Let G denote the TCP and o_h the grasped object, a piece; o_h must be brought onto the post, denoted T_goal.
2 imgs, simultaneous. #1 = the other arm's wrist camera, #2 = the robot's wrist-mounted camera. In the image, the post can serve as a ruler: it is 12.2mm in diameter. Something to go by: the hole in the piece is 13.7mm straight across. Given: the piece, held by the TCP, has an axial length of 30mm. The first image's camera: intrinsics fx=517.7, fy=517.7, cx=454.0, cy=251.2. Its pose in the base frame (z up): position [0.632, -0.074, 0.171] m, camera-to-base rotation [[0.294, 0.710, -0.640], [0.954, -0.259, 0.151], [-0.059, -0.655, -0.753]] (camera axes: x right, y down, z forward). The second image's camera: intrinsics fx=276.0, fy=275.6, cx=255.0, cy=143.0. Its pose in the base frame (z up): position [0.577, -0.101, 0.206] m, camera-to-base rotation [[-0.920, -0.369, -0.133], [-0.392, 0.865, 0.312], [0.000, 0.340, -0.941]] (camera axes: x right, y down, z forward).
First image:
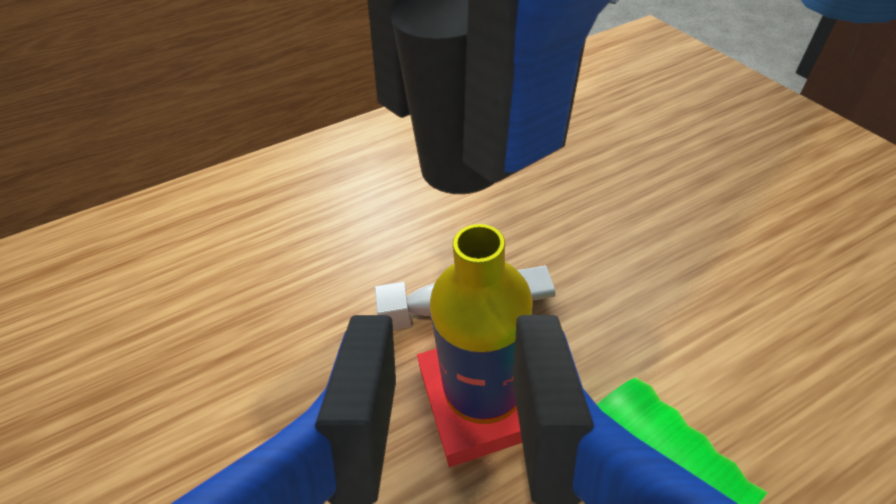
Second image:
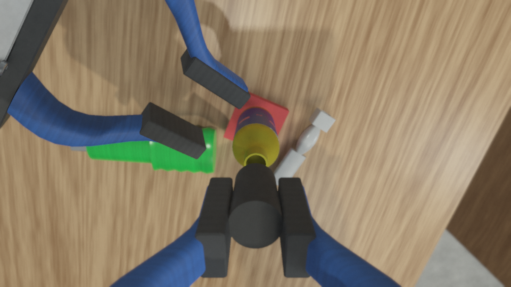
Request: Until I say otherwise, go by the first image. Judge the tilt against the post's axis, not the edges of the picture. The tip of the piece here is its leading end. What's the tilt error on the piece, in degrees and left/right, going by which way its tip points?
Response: 2° right
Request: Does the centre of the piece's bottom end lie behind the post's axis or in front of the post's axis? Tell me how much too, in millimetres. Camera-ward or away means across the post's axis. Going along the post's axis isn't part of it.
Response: in front, 2.3 mm
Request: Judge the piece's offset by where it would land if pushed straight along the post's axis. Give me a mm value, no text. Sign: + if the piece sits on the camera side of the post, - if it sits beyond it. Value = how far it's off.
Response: 2.3
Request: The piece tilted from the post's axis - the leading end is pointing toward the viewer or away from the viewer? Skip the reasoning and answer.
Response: away
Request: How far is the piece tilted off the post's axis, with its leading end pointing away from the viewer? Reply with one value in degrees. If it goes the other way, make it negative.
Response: 2
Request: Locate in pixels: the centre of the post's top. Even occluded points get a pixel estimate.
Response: (478, 242)
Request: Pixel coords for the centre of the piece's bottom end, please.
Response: (463, 165)
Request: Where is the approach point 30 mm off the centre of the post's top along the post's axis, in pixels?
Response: (475, 135)
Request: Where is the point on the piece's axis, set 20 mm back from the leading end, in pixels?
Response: (453, 71)
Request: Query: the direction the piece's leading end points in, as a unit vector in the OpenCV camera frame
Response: [0.09, 0.63, 0.77]
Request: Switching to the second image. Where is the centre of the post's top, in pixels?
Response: (255, 164)
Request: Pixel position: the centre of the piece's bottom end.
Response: (255, 182)
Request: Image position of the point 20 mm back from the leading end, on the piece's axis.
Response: (255, 207)
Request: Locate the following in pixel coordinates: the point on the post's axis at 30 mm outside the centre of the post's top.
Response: (256, 195)
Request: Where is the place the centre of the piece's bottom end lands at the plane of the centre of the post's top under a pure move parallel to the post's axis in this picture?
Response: (255, 158)
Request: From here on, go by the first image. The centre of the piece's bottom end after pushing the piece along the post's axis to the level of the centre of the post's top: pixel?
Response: (468, 250)
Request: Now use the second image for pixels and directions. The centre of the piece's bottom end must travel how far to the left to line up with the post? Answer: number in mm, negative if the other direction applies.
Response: -0.2
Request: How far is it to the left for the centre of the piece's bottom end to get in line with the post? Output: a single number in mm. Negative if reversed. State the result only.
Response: -0.2
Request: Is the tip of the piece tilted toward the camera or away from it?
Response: away
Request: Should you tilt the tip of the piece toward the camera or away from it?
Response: toward
